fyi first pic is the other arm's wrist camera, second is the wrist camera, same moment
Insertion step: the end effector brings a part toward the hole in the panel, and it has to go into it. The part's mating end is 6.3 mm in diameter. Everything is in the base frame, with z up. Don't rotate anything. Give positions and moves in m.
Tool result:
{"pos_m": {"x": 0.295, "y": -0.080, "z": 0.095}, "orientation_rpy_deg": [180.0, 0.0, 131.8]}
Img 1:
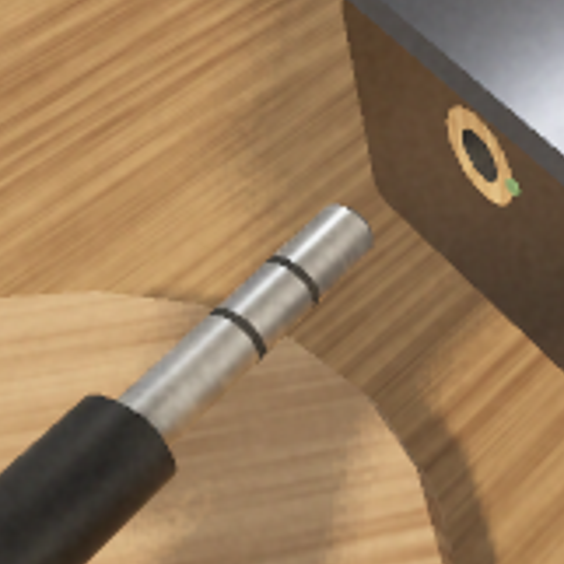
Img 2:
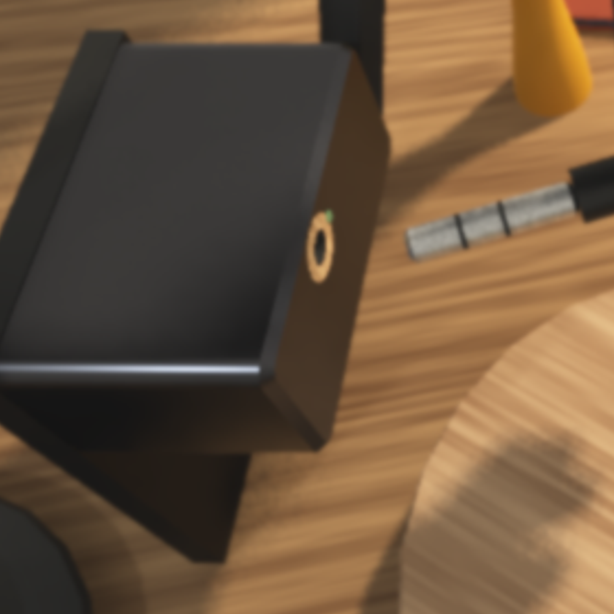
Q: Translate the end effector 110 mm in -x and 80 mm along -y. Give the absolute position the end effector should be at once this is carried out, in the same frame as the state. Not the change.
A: {"x": 0.185, "y": -0.160, "z": 0.095}
